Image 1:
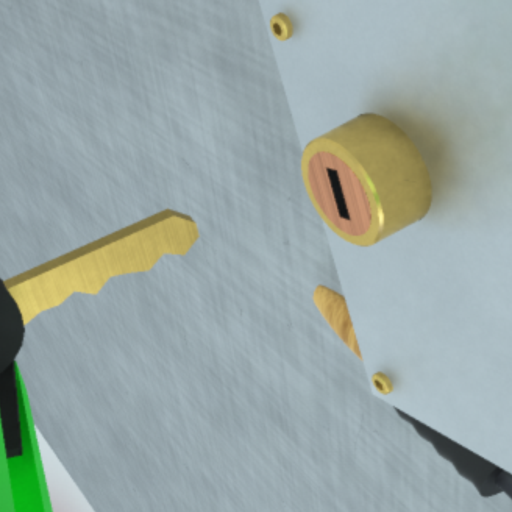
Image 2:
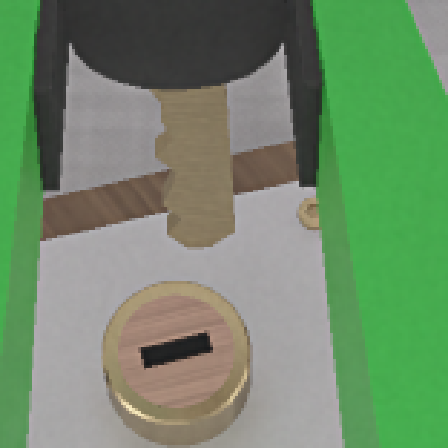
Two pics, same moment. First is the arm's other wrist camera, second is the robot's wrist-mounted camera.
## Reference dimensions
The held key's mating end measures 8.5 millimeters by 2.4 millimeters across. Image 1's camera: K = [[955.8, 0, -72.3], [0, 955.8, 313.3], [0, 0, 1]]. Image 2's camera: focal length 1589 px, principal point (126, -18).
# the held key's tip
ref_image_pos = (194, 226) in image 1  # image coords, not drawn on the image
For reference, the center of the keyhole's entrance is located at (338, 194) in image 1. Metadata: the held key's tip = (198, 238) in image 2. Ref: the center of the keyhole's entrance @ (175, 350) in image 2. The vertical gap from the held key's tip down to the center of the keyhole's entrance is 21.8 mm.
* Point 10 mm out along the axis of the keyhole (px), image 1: (283, 223)
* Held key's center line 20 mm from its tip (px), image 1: (76, 277)
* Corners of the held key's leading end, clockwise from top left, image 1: (189, 215), (196, 223), (199, 236), (193, 228)
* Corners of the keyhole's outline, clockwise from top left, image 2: (138, 348), (207, 331), (213, 352), (143, 369)
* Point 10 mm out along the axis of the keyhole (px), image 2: (172, 321)
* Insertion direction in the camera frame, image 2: [0.06, 0.54, 0.84]
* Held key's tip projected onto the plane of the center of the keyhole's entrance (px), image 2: (203, 309)
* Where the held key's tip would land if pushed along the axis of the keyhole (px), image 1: (314, 163)
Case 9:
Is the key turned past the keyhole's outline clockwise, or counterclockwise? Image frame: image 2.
clockwise
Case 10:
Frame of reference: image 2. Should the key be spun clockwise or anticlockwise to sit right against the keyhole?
anticlockwise
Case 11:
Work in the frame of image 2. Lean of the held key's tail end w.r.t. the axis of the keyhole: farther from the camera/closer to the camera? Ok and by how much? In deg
9° farther
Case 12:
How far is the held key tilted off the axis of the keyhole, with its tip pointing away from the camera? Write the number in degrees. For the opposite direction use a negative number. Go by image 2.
-9
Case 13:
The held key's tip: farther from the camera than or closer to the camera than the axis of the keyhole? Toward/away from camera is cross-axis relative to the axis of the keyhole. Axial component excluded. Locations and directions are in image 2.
Farther
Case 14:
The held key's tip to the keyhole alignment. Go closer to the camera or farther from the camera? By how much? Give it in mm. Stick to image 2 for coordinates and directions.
5.1 mm closer
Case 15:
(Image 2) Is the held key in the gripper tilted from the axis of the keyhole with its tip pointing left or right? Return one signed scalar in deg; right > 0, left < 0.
1
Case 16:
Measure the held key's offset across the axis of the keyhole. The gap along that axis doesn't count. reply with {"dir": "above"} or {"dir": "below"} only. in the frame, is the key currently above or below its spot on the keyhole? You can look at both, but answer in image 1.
{"dir": "above"}
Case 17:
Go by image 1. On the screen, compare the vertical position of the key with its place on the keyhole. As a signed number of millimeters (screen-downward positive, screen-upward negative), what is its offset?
-6.1 mm
